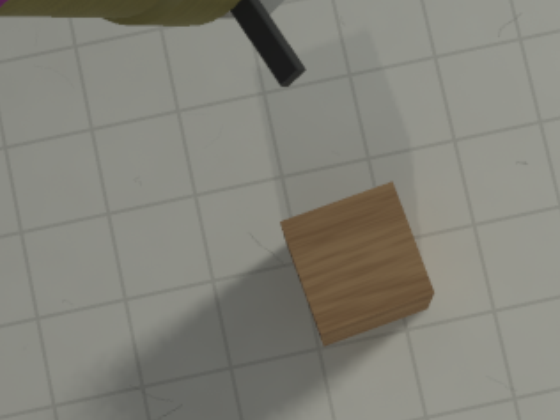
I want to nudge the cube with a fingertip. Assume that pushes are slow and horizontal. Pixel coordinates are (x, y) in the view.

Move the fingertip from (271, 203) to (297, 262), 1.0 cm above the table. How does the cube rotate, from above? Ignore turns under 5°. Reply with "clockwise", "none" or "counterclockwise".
counterclockwise
